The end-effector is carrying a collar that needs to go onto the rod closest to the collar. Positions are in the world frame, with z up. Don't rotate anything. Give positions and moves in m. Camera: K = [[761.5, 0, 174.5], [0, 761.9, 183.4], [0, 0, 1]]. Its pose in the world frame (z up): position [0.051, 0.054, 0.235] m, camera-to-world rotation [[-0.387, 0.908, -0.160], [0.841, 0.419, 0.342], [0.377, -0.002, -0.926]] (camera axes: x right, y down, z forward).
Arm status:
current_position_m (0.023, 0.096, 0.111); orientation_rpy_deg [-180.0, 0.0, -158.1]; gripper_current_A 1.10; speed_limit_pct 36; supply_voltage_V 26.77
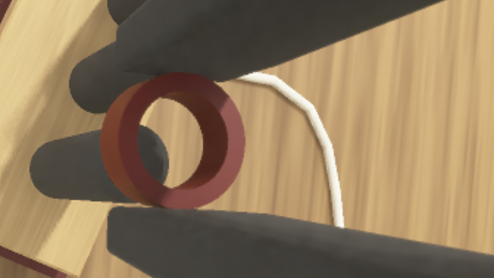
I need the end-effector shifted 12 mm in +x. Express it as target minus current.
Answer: (0.012, 0.000, 0.000)

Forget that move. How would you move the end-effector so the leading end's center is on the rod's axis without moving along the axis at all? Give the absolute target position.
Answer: (0.026, 0.096, 0.111)
